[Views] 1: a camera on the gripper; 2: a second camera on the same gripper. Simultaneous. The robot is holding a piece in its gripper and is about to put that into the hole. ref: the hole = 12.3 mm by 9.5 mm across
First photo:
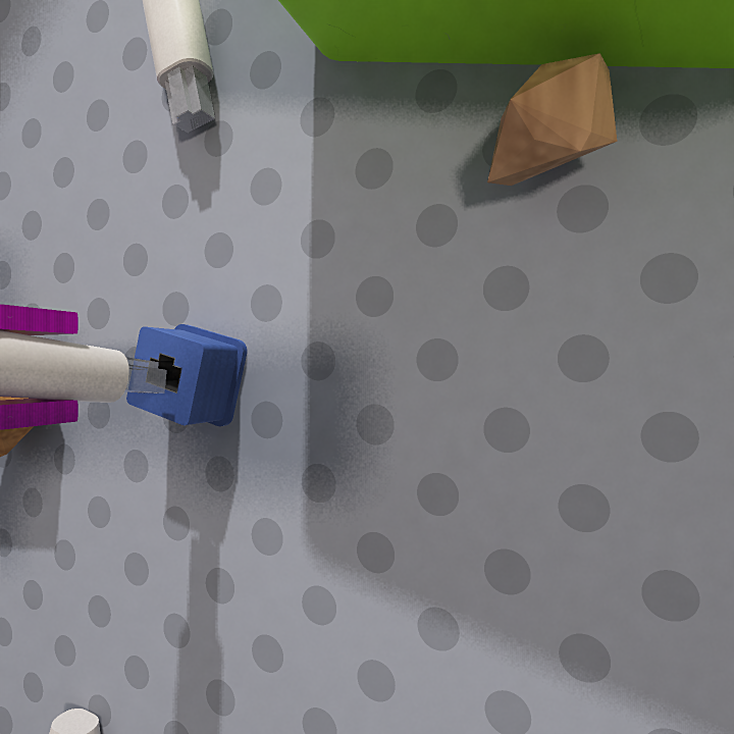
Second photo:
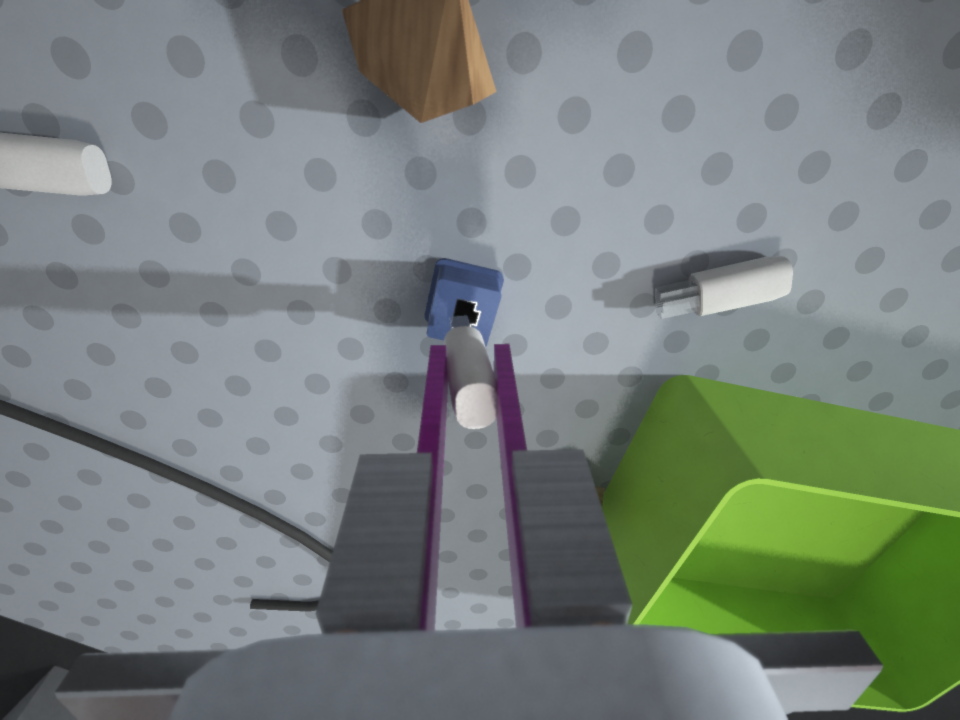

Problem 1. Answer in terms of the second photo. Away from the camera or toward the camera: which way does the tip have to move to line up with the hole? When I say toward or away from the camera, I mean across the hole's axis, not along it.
toward

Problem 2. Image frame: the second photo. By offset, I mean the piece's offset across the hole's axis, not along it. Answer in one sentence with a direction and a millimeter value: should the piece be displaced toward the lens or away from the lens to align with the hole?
It should be displaced 3 mm toward the lens.

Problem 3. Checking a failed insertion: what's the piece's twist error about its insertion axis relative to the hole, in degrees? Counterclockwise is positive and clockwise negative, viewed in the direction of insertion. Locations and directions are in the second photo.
15°

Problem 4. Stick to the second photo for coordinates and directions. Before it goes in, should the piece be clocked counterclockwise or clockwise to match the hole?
clockwise

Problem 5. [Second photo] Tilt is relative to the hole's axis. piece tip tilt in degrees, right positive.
-7

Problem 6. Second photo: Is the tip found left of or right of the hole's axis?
left

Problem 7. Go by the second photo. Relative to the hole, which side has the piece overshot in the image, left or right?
Left

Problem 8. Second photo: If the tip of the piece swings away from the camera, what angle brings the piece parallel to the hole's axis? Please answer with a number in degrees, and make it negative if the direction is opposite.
-1

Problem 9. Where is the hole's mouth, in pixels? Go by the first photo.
(163, 375)

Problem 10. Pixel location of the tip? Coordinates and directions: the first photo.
(151, 381)

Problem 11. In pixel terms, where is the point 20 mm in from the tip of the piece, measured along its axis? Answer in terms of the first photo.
(88, 374)

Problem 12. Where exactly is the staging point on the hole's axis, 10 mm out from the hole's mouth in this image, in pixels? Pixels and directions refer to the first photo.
(136, 375)

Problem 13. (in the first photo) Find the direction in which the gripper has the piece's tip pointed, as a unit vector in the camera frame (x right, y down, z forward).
[0.40, 0.11, 0.91]

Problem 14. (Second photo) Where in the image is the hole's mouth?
(463, 315)

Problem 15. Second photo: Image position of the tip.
(458, 329)

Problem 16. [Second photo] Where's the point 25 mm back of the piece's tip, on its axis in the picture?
(466, 362)

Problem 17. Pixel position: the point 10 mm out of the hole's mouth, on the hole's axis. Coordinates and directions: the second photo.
(463, 327)

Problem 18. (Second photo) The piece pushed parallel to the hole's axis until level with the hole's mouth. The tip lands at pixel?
(459, 321)

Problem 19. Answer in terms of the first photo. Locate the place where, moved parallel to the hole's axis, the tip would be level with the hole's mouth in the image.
(170, 380)
